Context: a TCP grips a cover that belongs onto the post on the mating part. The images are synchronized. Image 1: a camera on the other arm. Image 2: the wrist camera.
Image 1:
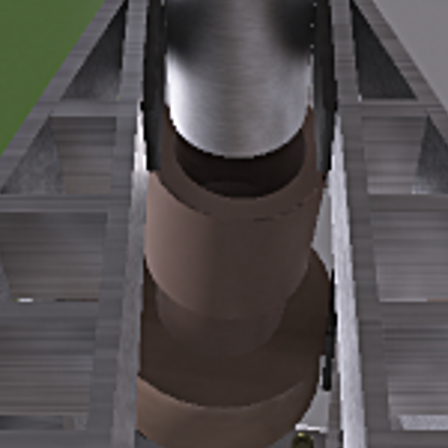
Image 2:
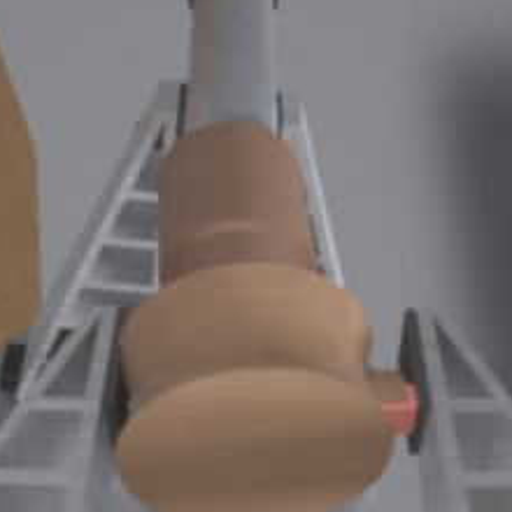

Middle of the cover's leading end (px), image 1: [239, 144]
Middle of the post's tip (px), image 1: [238, 102]
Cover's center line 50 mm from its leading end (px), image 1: [216, 328]
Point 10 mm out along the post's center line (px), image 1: [237, 150]
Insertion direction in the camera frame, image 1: [0.01, -0.69, -0.72]
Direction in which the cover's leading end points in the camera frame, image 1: [0.08, -0.68, -0.73]
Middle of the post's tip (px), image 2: [230, 150]
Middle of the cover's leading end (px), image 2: [229, 180]
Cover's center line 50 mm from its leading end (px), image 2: [250, 406]
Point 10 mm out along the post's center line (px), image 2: [229, 185]
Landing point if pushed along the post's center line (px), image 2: [229, 142]
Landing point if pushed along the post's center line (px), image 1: [240, 91]
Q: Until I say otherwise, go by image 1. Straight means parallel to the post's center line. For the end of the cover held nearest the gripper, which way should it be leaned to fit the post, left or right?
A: right
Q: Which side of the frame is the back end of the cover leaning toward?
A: Left
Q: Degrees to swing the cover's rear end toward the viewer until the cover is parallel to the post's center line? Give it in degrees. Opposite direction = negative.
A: 0
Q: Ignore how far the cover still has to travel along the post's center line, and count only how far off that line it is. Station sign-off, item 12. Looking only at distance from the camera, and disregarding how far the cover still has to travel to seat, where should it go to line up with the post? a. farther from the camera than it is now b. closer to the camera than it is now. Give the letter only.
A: b
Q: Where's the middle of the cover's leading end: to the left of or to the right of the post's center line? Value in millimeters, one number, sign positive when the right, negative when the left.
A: +0.3
